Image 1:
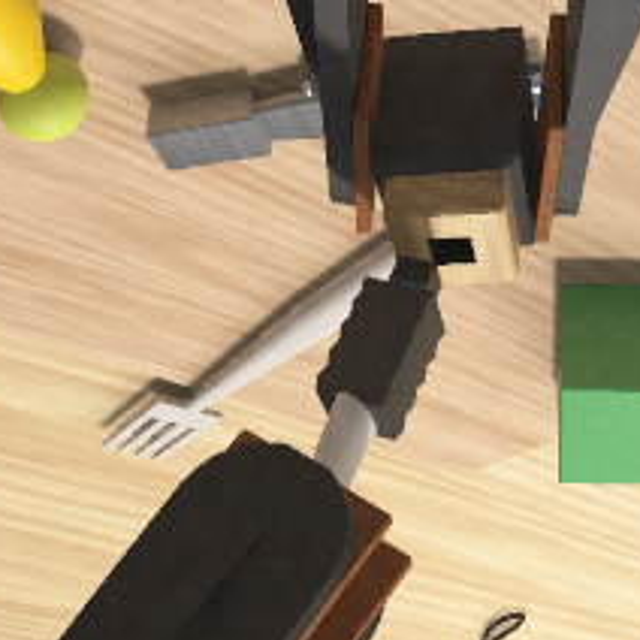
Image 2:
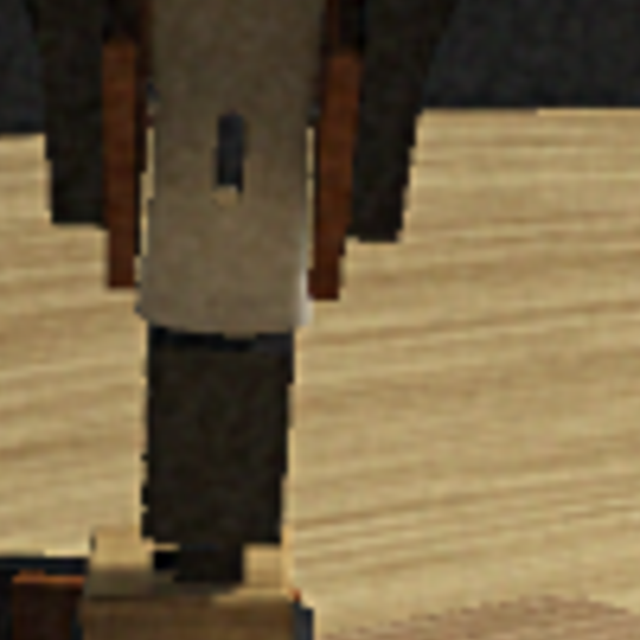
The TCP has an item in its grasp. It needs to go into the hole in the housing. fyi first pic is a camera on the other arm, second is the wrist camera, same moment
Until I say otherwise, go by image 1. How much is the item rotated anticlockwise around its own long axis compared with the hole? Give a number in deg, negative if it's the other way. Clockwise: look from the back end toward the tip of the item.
-1
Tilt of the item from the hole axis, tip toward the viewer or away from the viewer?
Toward
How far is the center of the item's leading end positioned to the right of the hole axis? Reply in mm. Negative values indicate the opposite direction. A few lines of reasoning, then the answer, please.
Tip at x=421, y=269, hole at x=452, y=251
Gap along the axis ≈ 1.1 mm
Pushed straight in, it lands at x=422, y=261
Its miss has a component of 29.1 px to the left
Scale that way ≈ 9.59 px/mm
Offset = 29.1 / 9.59 = 3.0 mm
=> -3.0
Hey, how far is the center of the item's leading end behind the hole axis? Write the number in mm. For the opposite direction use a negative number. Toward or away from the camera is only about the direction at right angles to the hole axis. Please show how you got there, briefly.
Image 1: tip at x=421, y=269, hole at x=452, y=251
Image 2: tip at x=210, y=562, hole at x=188, y=559
Let g be the gap along the axis, d the offset away from image 1's camera, and s the offset to the right in image 1
s ≈ -3.0 mm
In image 1 it looks 2.1 mm out along the axis: 0.78 g + 0.62 d + 0.01 s = 2.1
In image 2 it looks 1.3 mm across the axis (right is positive): 0.97 d + 0.23 s = 1.3
Solving: g = 1.1 mm, d = 2.1 mm
=> +2.1
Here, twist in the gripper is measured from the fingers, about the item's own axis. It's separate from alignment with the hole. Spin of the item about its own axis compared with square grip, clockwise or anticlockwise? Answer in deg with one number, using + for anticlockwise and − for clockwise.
0
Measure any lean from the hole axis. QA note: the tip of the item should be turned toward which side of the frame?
Left
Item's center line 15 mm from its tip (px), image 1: x=368, y=387
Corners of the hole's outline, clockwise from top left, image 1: x=426, y=239, x=471, y=236, x=477, y=263, x=433, y=265
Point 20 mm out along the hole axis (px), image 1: x=443, y=410
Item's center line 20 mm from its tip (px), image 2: x=223, y=292
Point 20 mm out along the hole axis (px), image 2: x=183, y=247
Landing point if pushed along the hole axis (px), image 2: x=210, y=579
